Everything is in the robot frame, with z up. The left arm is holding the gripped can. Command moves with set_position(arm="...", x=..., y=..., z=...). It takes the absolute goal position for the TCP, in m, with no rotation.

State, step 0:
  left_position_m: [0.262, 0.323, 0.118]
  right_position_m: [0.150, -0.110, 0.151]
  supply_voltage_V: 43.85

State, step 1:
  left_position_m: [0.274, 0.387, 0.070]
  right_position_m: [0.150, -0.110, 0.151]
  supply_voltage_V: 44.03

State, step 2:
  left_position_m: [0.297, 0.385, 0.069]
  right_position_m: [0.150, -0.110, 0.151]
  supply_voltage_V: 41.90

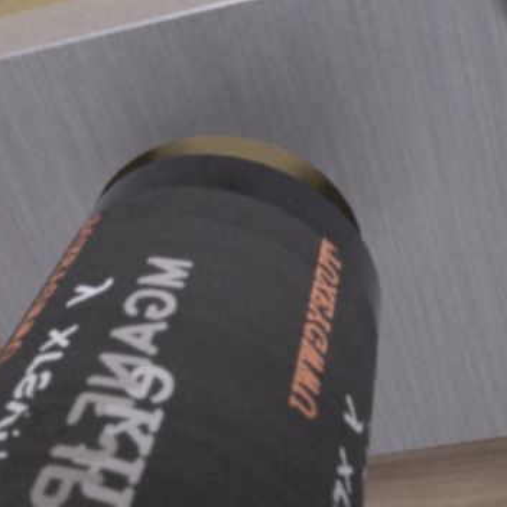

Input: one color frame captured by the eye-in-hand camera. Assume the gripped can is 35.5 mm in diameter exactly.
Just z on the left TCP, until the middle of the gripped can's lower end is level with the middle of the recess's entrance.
set_position(arm="left", x=0.297, y=0.385, z=0.058)
